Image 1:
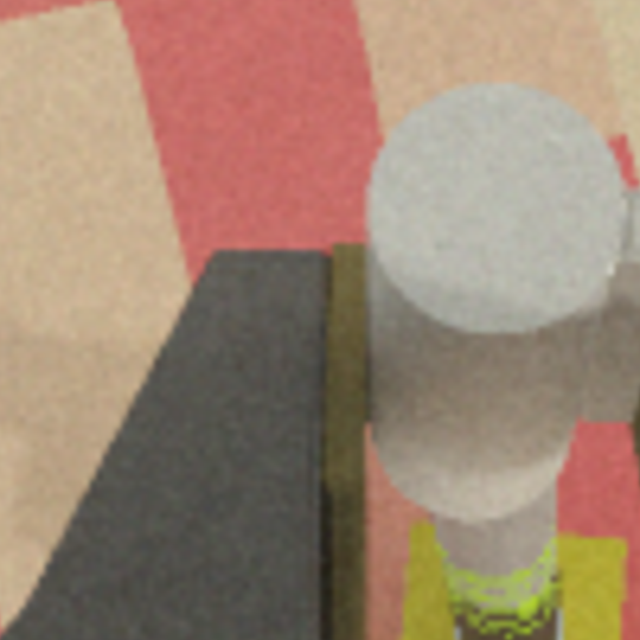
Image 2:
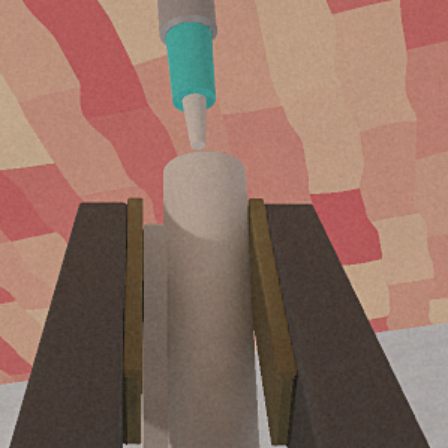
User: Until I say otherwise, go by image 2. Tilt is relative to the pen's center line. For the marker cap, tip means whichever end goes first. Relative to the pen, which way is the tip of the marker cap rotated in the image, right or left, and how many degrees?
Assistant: Right, 3 degrees
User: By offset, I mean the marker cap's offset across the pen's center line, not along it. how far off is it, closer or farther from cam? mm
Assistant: closer, 5 mm
